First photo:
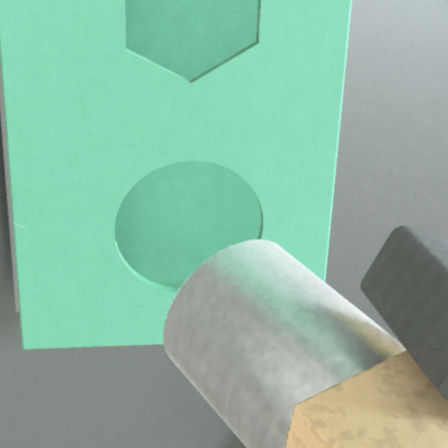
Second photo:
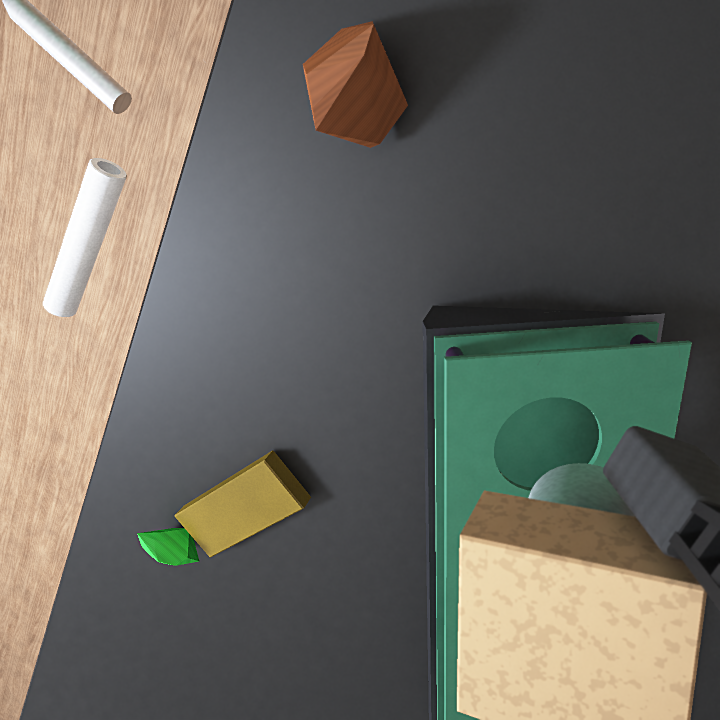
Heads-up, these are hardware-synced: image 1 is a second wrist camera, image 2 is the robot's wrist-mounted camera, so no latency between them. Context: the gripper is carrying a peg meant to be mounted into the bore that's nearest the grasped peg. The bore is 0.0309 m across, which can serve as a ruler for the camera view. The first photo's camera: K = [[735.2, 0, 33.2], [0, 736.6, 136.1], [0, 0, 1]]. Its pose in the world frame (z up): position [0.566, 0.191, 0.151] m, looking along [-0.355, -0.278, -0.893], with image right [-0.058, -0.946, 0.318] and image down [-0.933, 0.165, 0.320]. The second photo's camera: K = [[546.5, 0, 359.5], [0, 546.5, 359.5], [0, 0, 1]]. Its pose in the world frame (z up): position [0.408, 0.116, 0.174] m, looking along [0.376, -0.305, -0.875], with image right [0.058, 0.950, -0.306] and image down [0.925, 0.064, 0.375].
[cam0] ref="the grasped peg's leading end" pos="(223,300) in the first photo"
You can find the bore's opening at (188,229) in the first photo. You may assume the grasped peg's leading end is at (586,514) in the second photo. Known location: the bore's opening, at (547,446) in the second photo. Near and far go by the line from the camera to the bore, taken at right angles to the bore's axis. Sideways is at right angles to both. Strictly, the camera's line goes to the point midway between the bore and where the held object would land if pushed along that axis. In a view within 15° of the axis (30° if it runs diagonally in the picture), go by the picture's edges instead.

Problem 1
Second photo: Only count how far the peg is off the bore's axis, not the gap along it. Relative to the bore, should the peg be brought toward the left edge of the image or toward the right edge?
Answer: It should be brought toward the right edge.
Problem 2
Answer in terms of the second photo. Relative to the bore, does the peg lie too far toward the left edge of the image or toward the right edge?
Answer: It lies too far toward the left edge.
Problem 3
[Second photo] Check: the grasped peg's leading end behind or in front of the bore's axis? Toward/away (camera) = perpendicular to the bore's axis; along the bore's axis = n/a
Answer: behind
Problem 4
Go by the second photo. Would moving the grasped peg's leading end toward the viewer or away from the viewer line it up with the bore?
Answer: toward
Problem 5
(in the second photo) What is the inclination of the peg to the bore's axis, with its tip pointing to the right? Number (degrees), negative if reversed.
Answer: 17
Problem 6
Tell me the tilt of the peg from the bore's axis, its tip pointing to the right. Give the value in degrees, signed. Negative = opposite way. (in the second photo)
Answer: 17
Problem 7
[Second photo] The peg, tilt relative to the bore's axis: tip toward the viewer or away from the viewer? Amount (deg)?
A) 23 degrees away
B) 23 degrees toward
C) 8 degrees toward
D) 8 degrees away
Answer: A
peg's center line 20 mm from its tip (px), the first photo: (308,382)
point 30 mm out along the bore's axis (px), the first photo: (219,312)
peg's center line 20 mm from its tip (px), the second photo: (579,558)
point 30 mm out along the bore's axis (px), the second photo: (592,513)
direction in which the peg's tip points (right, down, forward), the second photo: [0.43, -0.21, 0.88]
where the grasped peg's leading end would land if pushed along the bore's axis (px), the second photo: (544,450)
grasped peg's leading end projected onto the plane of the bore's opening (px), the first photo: (192,222)
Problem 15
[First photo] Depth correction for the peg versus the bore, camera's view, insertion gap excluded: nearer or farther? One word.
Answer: farther
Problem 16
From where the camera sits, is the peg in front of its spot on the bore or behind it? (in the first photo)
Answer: in front
